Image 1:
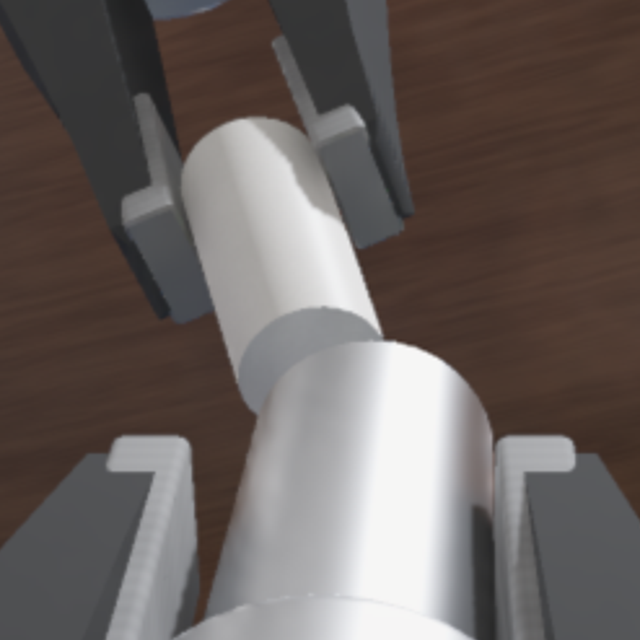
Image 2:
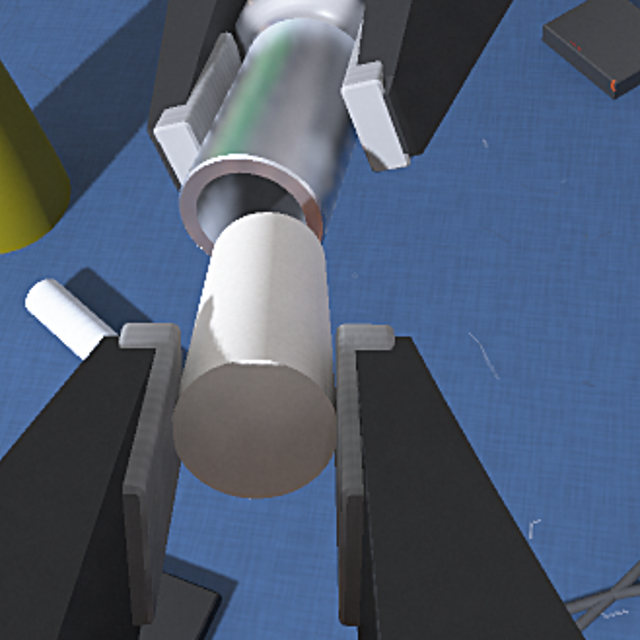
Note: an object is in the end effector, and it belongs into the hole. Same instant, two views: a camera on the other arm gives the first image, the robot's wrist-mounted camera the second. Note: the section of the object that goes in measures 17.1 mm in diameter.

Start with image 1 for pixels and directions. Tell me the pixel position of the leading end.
(313, 369)
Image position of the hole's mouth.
(373, 446)
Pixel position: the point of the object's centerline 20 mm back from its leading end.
(280, 268)
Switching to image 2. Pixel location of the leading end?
(268, 264)
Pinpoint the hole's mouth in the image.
(250, 218)
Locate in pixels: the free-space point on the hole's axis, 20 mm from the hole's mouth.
(214, 307)
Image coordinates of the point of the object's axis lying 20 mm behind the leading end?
(262, 336)
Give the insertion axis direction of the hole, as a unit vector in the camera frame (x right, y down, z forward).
[0.21, -0.62, 0.75]
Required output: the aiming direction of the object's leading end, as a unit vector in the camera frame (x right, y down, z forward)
[0.00, -0.42, 0.91]
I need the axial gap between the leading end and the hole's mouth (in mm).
13.7
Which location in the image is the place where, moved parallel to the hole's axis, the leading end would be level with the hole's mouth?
(290, 204)
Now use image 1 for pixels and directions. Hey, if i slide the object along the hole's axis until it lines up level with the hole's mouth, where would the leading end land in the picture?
(299, 433)
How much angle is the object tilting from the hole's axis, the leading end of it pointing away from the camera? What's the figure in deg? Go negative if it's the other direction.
7
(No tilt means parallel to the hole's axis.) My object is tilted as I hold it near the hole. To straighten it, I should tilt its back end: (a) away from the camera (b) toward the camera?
a
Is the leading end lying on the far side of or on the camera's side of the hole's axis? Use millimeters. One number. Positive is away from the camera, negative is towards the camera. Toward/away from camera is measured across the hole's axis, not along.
-0.1
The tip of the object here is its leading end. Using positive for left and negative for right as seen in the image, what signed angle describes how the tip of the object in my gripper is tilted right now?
-18°
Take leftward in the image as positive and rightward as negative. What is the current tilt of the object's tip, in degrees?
-18°
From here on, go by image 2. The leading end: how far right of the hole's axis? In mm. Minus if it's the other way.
4.8
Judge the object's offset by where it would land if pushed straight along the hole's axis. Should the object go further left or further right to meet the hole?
left
